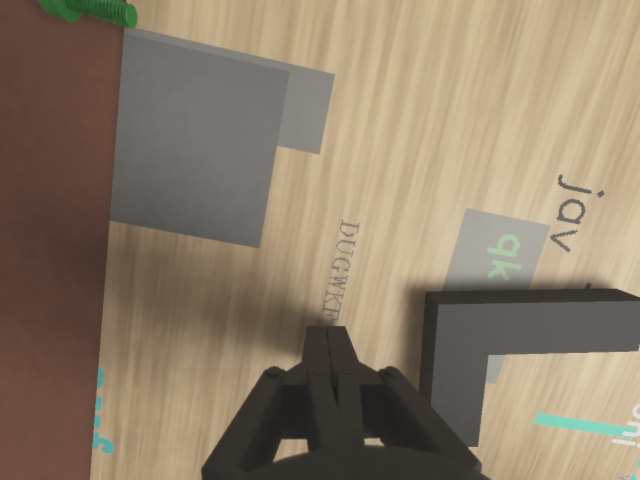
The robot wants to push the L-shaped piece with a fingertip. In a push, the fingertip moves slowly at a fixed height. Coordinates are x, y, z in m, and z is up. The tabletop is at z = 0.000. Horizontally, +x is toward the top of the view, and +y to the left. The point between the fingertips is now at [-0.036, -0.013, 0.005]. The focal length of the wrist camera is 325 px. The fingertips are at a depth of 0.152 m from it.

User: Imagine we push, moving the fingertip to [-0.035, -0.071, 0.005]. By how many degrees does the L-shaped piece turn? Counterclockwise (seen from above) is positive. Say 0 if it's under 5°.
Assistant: 0
